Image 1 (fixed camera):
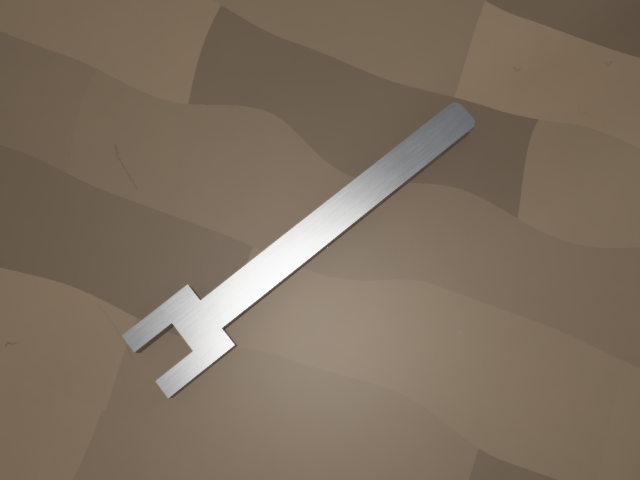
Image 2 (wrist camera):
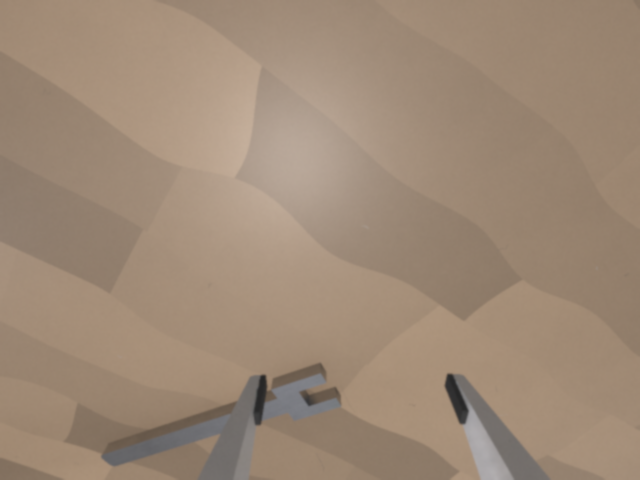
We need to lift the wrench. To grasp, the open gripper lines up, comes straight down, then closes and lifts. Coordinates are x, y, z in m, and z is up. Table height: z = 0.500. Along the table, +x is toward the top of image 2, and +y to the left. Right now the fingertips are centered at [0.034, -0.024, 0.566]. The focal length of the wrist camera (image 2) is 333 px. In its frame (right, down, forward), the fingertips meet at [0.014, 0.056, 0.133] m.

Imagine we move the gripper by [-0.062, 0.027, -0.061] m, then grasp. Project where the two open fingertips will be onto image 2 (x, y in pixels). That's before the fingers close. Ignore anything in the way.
[245, 371] and [355, 371]

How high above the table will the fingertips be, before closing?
0.005 m

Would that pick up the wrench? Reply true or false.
false

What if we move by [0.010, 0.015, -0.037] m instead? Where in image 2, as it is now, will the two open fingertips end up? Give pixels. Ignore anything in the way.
[245, 303] and [391, 302]
